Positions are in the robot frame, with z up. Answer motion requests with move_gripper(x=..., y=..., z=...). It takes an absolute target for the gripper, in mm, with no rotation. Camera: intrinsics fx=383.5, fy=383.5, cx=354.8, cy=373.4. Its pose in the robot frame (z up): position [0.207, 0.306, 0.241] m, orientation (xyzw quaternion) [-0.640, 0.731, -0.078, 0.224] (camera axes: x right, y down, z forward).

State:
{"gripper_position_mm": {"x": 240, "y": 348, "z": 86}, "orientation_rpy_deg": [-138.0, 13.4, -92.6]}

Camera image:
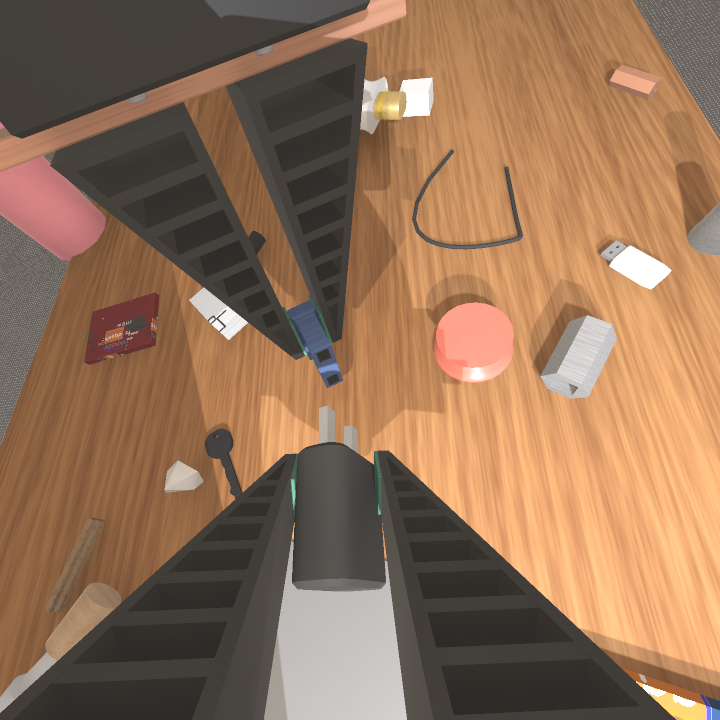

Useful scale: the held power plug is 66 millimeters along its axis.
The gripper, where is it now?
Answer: {"x": 240, "y": 348, "z": 86}
